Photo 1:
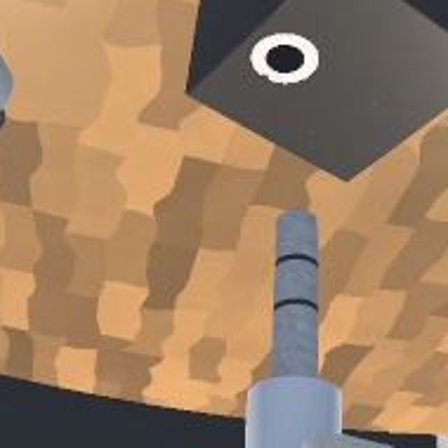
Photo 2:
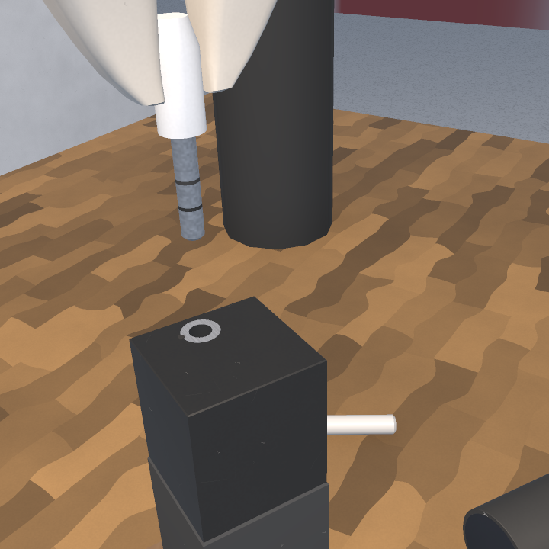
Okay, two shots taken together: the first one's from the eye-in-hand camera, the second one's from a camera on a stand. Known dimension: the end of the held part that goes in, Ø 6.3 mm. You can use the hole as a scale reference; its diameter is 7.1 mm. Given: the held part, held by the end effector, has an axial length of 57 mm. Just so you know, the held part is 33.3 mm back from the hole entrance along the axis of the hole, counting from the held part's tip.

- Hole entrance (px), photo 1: (285,58)
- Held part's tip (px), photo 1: (296,216)
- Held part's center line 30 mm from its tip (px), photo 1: (294,395)
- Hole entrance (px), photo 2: (200,330)
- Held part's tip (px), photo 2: (193,237)
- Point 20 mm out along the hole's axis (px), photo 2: (194,273)
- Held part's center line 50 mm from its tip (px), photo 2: (173,48)
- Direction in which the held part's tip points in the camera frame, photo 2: [0.04, 0.86, 0.51]
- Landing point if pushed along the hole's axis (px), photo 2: (204,337)
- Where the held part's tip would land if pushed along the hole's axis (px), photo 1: (297,69)

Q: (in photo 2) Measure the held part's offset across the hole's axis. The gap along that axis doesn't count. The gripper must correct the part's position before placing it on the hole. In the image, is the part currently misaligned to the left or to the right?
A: To the right

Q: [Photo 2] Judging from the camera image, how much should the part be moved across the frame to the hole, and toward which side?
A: 0.8 mm toward the left

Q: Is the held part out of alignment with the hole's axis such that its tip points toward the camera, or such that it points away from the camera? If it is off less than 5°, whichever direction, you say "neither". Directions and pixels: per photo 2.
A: neither

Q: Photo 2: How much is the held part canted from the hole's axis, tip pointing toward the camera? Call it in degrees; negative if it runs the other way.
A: 0

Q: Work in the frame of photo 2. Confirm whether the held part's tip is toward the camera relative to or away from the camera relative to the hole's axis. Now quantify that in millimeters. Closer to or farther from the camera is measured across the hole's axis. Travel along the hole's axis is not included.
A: Toward, 3.4 mm

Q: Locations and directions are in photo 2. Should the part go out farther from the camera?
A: Yes
